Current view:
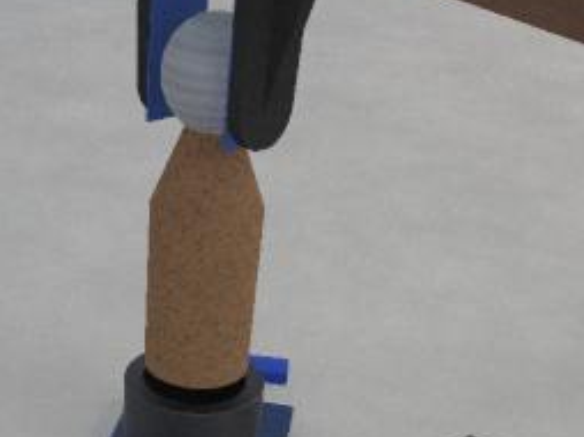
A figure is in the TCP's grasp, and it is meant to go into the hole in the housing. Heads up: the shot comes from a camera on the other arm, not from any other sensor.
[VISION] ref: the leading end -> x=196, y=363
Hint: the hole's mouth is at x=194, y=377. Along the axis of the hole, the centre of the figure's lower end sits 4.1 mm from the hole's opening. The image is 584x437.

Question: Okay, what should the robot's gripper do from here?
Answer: It's lined up and straight, so slide it straight in.
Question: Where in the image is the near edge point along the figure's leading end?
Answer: x=194, y=388
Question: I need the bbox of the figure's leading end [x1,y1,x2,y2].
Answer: [146, 339, 245, 388]
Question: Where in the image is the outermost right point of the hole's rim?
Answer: x=246, y=381
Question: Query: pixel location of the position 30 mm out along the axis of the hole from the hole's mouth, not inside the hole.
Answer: x=202, y=267
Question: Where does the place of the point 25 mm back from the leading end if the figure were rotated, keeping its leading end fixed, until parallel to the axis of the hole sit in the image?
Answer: x=202, y=271
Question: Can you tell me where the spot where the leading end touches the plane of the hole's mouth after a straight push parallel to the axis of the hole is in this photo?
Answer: x=195, y=377
